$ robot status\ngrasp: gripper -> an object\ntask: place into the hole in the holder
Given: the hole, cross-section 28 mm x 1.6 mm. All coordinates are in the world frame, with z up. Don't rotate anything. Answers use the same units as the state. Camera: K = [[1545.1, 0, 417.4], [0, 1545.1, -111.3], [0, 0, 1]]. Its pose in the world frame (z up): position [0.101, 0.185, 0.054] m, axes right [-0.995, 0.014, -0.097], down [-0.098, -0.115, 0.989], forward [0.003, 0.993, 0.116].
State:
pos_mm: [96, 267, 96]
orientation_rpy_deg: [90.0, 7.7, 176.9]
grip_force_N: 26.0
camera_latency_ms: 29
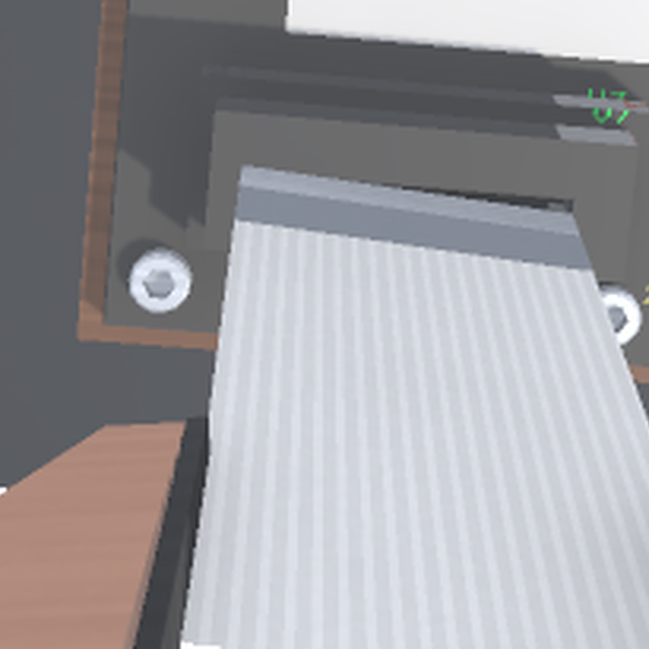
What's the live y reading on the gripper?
267
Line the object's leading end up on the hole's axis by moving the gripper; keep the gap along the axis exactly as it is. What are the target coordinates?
[94, 267, 102]
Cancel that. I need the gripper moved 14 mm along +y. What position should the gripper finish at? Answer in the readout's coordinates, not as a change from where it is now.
[96, 281, 96]
